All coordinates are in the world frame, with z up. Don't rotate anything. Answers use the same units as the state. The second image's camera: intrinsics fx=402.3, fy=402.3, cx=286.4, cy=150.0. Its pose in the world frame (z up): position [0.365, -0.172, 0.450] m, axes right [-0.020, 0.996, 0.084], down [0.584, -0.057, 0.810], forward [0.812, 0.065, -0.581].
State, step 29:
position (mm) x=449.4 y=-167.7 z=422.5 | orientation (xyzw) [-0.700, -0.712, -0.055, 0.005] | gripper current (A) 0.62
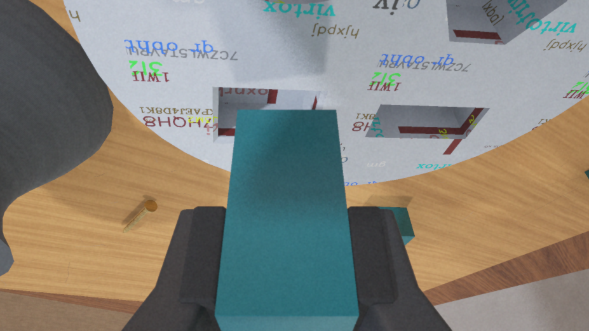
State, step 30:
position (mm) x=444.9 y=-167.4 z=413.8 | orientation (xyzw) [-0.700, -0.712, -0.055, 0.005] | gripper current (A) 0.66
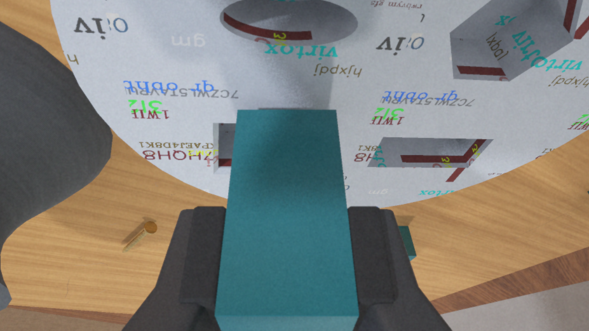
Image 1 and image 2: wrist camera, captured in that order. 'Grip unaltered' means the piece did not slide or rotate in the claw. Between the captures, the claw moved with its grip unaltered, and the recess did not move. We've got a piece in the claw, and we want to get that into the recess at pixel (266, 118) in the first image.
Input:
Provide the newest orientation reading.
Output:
[-0.700, -0.712, -0.055, 0.005]
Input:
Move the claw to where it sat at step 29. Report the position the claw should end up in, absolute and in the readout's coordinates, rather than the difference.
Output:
x=449.4 y=-167.7 z=422.5
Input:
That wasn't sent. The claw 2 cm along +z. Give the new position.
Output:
x=444.9 y=-167.4 z=433.8
